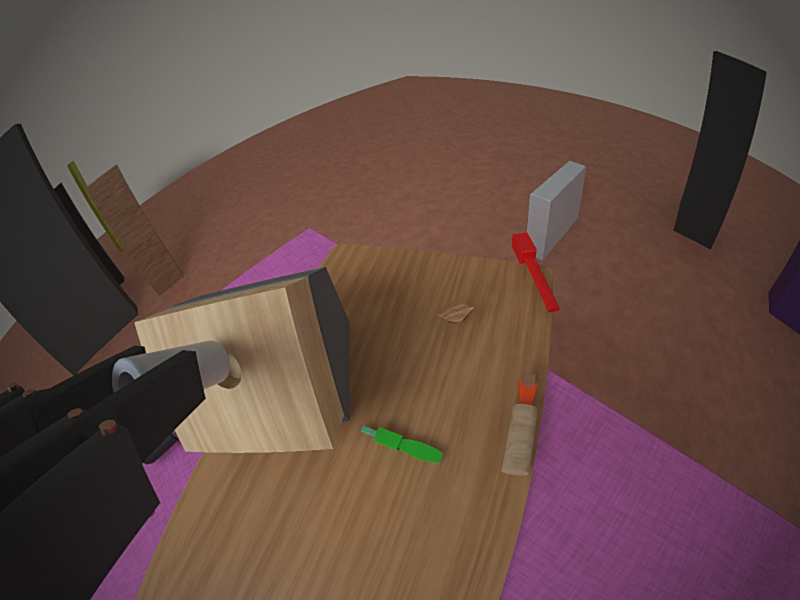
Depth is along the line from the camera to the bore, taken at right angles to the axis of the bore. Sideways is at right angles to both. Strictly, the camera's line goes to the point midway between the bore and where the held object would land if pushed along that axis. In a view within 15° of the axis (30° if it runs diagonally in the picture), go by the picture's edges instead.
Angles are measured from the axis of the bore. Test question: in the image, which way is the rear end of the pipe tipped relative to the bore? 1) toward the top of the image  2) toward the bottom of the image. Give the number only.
1
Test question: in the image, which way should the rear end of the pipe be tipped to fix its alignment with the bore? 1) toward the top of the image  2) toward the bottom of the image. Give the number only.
2
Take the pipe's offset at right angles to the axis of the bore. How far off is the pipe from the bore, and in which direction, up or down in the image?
6.7 mm up
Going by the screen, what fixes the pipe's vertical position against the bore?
Bring it lower
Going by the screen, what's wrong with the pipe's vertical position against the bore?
It's high
